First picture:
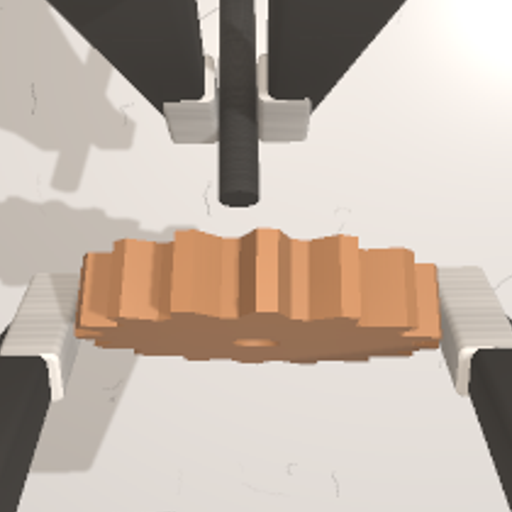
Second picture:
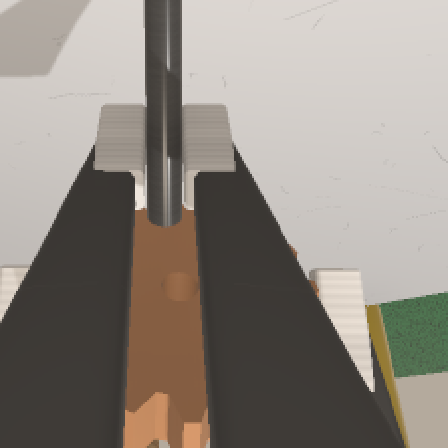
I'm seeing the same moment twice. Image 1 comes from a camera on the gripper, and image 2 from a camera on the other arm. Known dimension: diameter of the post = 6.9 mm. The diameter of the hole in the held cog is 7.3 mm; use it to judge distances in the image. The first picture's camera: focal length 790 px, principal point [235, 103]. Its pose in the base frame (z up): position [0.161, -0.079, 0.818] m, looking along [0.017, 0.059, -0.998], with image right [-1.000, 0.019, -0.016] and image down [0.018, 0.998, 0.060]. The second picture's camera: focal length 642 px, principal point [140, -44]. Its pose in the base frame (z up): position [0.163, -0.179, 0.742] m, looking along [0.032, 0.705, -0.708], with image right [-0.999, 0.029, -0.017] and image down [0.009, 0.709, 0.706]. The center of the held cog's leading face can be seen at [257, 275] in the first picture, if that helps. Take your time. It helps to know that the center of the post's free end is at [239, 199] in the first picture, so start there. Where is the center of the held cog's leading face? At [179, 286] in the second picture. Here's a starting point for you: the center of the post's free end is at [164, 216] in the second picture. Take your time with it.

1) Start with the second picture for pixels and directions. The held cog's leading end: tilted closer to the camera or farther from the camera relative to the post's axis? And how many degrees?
6.0 deg closer

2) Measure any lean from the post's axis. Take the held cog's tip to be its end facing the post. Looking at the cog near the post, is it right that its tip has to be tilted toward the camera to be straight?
No

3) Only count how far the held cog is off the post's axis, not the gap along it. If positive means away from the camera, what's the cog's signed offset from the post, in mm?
-2 mm

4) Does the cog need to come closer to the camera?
No.

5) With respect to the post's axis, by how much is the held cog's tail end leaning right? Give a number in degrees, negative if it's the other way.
-2.2

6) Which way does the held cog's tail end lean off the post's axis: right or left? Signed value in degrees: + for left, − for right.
2.2
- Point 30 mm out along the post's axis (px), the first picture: [240, 389]
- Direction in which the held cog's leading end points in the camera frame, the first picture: [0.03, -0.91, 0.41]
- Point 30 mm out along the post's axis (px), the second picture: [165, 350]
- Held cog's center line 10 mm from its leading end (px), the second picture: [177, 327]
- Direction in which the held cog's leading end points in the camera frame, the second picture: [0.02, -0.96, -0.29]
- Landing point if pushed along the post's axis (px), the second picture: [179, 222]
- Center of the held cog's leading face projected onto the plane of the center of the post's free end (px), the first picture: [255, 193]
